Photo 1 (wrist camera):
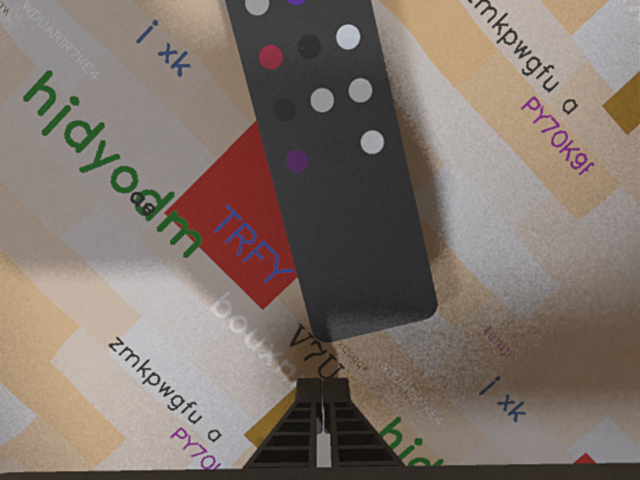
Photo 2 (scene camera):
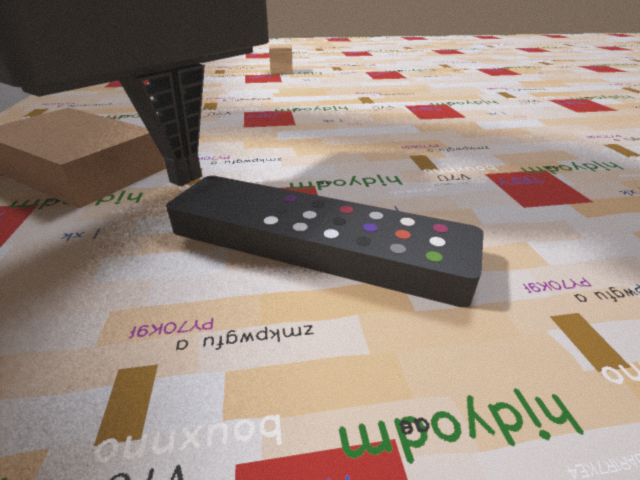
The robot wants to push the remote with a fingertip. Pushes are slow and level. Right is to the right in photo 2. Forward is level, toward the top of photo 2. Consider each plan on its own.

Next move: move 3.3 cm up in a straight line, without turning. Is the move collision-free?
Yes

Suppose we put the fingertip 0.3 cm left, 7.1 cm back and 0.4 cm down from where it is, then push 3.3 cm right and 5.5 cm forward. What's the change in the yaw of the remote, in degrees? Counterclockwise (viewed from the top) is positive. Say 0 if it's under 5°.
-26

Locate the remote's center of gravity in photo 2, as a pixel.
[316, 230]

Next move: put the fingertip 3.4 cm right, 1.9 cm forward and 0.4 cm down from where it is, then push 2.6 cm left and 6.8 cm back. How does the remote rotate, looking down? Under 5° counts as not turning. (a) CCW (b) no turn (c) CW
a

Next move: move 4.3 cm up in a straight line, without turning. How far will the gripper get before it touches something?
All the way

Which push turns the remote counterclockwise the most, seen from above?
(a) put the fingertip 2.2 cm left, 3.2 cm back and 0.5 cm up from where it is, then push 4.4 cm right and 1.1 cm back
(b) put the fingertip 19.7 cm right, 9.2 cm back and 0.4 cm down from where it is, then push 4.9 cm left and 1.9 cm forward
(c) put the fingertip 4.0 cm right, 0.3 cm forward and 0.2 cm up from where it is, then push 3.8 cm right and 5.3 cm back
(c)

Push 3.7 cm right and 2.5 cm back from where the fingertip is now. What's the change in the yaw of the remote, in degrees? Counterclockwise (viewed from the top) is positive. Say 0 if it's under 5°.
0

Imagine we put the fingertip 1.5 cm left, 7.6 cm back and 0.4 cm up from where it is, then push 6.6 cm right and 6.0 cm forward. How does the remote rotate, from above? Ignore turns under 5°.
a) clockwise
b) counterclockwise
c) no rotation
a

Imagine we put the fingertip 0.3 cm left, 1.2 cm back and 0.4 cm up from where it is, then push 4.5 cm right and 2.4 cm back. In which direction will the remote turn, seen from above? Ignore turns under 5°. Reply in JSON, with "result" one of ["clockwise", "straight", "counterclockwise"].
{"result": "straight"}

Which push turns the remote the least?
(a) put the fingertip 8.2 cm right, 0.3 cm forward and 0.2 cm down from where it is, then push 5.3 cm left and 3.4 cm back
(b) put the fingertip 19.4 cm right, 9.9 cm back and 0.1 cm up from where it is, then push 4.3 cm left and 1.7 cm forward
(b)
